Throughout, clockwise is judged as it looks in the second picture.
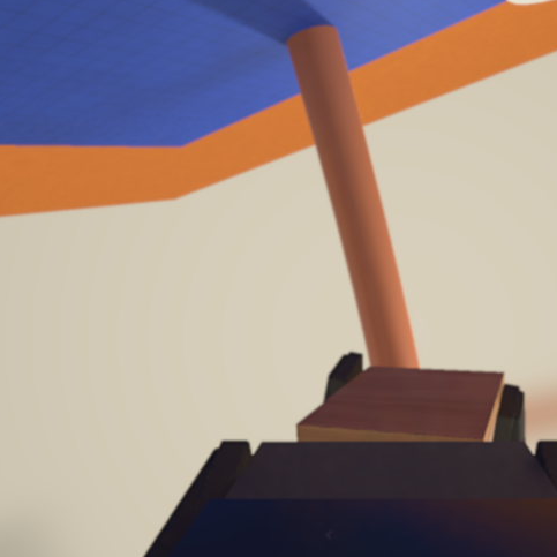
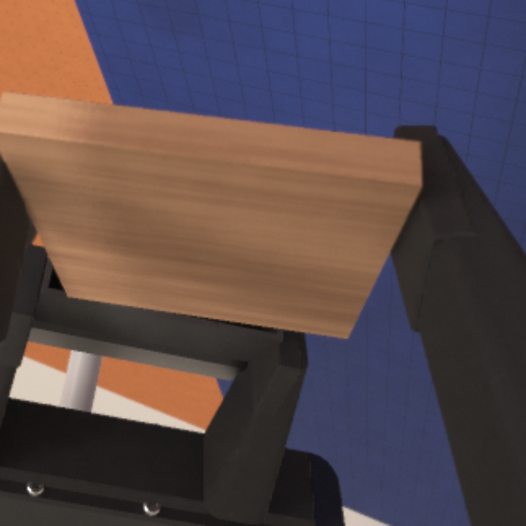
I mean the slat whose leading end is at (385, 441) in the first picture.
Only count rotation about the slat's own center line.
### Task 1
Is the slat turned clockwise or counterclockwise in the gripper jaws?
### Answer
clockwise

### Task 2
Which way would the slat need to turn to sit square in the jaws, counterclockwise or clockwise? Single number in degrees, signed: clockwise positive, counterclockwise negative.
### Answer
-9
